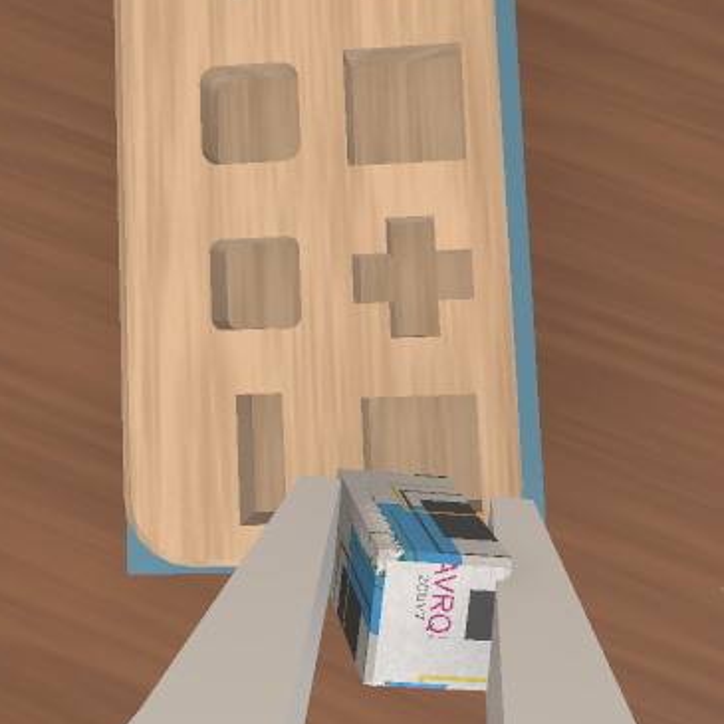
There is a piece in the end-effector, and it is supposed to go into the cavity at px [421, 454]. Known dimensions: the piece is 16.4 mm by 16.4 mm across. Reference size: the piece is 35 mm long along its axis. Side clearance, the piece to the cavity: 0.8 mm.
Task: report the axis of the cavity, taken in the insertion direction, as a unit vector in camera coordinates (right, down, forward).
[0.12, 0.12, 0.99]

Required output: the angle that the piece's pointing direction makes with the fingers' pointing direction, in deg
17°

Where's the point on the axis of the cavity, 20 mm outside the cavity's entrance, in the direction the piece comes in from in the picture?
[415, 470]

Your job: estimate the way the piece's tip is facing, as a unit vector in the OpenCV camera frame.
[-0.14, -0.05, 0.99]

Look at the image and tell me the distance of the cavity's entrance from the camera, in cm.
20.1 cm

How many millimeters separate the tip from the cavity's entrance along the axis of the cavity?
Hard to tell from nearly end-on: probably 0 to 17 mm. A look from the side would settle it.

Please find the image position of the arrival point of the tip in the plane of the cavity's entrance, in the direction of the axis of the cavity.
[389, 514]

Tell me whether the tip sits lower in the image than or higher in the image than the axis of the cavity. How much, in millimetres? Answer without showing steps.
Lower, 9.1 mm

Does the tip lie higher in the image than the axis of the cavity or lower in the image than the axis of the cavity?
Lower

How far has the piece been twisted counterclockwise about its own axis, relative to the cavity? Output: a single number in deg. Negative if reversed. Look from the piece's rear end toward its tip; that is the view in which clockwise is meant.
-9

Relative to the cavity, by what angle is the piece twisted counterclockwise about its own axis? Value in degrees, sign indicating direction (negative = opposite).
-9

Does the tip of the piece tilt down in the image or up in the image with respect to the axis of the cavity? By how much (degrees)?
Up, 9°

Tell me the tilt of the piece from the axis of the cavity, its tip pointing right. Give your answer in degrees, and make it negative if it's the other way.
-15

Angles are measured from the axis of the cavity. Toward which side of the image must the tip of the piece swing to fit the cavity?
Right
